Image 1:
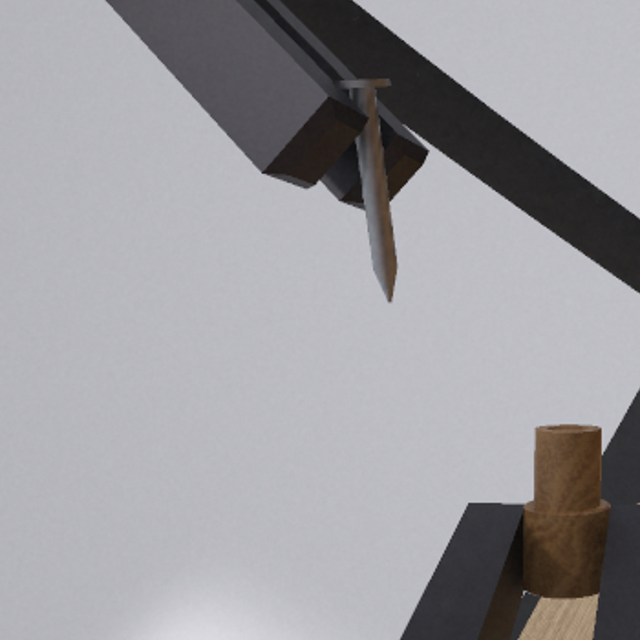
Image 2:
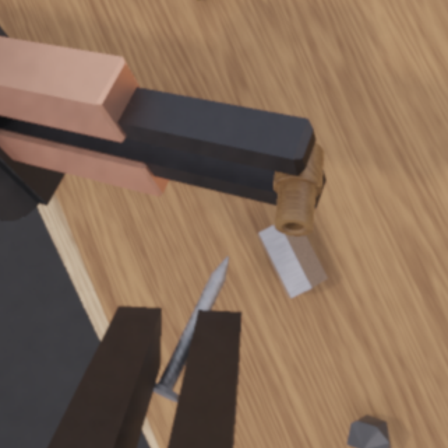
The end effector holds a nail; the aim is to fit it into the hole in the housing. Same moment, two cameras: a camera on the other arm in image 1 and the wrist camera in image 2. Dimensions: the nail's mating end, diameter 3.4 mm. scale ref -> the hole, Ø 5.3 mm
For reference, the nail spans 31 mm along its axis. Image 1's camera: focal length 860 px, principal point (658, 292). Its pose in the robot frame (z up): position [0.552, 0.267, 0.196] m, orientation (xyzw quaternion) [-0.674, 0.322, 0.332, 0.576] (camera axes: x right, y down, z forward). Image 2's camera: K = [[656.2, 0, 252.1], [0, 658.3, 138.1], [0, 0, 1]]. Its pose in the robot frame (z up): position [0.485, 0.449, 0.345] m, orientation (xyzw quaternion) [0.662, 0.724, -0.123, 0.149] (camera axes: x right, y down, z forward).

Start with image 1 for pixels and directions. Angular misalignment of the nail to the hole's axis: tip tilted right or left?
right
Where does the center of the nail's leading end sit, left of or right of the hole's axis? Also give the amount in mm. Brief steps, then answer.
Tip at (389, 302), hole at (568, 428)
Gap along the axis ≈ 18.9 mm
Pushed straight in, it lands at (387, 433)
Its miss has a component of 181.0 px left
Scale that way ≈ 6.85 px/mm
Offset = 181.0 / 6.85 = 26.4 mm
=> 26.4 mm left
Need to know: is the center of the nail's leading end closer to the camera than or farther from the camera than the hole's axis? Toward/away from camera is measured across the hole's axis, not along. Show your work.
Image 1: tip at (389, 302), hole at (568, 428)
Image 2: tip at (228, 256), hole at (293, 228)
Let g be the gap along the axis, d the offset away from image 1's camera, and s the offset to the right in image 1
s ≈ -26.4 mm
In image 1 it looks 18.1 mm out along the axis: 0.99 g + 0.12 d + 0.01 s = 18.1
In image 2 it looks -13.8 mm across the axis (right is positive): 0.92 d + 0.4 s = -13.8
Solving: g = 19.0 mm, d = -3.5 mm
=> closer
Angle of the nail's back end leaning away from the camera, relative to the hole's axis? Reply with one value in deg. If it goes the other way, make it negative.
-16
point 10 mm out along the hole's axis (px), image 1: (569, 363)
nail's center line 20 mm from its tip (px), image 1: (371, 163)
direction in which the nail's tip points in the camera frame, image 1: [0.05, 0.97, 0.25]
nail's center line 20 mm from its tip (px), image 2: (187, 340)
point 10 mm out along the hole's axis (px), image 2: (290, 263)
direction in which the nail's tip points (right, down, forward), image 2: [0.40, -0.78, 0.48]
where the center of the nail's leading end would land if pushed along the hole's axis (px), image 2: (239, 181)
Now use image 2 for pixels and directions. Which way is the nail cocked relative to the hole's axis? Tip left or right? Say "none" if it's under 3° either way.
right
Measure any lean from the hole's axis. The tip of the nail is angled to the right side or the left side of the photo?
It is angled to the right side.
